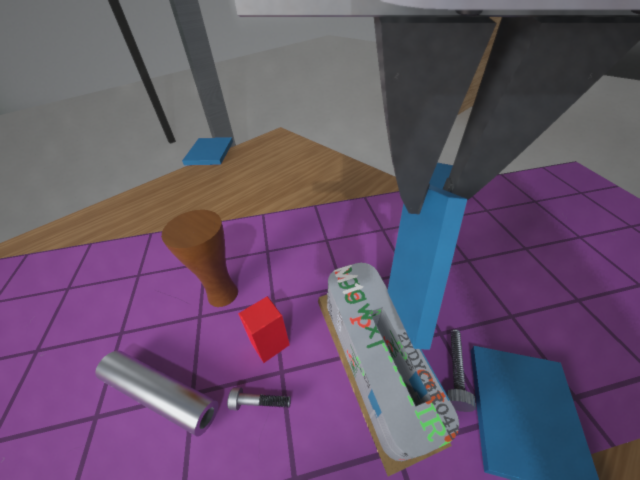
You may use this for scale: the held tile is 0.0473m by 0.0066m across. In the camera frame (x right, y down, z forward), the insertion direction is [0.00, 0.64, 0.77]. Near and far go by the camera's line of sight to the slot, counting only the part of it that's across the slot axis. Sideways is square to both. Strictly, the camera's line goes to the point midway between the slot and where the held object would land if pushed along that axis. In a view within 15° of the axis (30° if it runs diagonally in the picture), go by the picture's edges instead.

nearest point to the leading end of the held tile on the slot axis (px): x=404, y=338
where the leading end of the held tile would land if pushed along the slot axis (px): x=398, y=330
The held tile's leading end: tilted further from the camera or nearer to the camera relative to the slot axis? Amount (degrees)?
nearer, 30 deg
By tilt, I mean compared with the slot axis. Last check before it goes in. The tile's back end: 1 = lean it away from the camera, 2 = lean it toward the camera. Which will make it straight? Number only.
2
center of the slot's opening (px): x=397, y=351
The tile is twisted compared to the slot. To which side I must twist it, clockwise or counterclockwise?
Counterclockwise
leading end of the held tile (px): x=405, y=316
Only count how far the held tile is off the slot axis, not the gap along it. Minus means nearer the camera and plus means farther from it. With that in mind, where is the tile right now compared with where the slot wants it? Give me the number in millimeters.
+10.3 mm
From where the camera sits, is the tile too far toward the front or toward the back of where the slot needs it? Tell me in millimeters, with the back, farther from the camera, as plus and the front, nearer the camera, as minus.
+10.3 mm
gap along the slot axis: 1.71 cm
